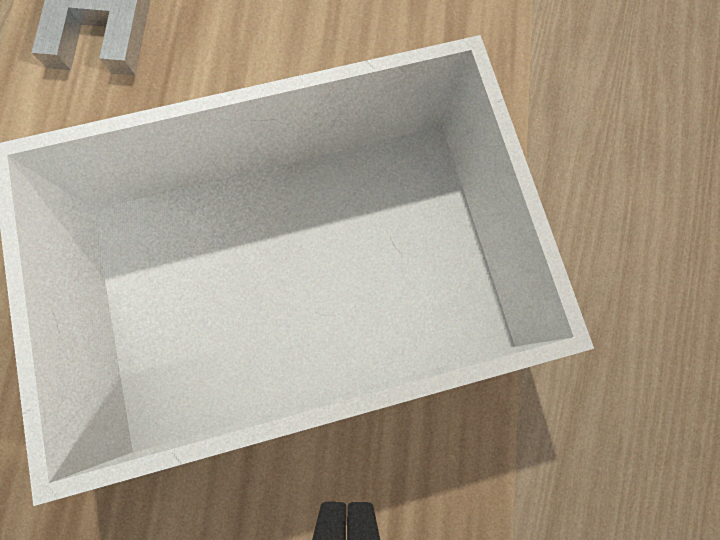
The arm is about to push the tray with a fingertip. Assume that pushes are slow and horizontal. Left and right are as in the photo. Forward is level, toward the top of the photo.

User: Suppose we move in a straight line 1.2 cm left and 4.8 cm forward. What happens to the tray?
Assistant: It slides along with almost no turn.

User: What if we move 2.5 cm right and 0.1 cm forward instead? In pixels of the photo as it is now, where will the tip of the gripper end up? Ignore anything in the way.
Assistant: (447, 514)

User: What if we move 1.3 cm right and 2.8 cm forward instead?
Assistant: (396, 404)
